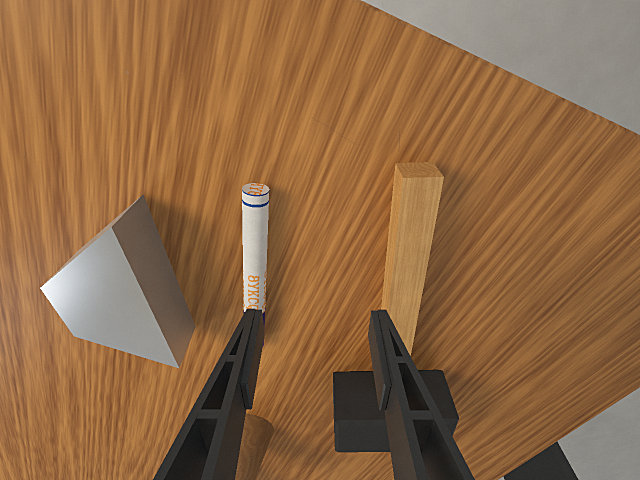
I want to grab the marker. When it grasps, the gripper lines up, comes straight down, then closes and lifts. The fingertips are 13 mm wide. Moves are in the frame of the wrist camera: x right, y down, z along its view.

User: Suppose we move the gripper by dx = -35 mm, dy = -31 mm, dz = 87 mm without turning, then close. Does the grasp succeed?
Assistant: No.
